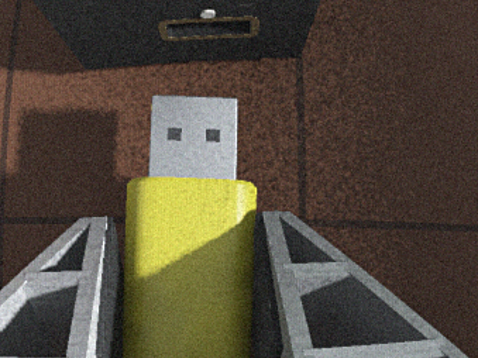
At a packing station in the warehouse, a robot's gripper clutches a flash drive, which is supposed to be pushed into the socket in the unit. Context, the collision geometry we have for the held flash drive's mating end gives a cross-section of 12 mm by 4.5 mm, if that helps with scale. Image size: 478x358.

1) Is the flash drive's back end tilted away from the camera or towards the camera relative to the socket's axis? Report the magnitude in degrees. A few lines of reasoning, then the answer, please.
Tip at (194,100)
30 mm back along its center line: (187,311)
If it were straight, that would be at (202,311)
The difference has a component of 0.2 px away from the camera
At about 0.77 px/mm, that's 0.2 / 0.77 = 0.3 mm
Its back end leans asin(0.3 / 30) = 1° that way, so its tip points towards the camera
Final answer: Away, 1 degree
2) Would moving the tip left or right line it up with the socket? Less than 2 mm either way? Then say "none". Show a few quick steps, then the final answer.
Tip at (194,100), socket at (209,28)
Gap along the axis ≈ 11.3 mm
Pushed straight in, it lands at (192,29)
Its miss has a component of 17.1 px left
Scale that way ≈ 6.75 px/mm
Offset = 17.1 / 6.75 = 2.5 mm
Final answer: Right
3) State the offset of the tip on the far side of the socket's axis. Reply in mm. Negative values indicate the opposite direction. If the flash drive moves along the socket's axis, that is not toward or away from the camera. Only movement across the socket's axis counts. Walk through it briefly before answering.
Tip at (194,100), socket at (209,28)
Gap along the axis ≈ 11.3 mm
Pushed straight in, it lands at (192,29)
Its miss has a component of 0.5 px away from the camera
Scale that way ≈ 2.82 px/mm
Offset = 0.5 / 2.82 = 0.2 mm
Final answer: 0.2
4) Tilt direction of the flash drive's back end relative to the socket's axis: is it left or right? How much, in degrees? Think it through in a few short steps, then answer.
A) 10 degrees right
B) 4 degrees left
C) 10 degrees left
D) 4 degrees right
Tip at (194,100)
30 mm back along its center line: (187,311)
If it were straight, that would be at (202,311)
The difference has a component of 14.6 px left
At about 7.18 px/mm, that's 14.6 / 7.18 = 2.0 mm
Its back end leans asin(2.0 / 30) = 4° that way, so its tip points right
Final answer: B
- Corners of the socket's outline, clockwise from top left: (165,24), (251,19), (250,33), (168,37)
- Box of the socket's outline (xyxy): [165, 19, 251, 37]
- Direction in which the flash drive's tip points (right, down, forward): [0.03, -1.00, -0.02]
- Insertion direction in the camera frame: [-0.03, -1.00, -0.01]
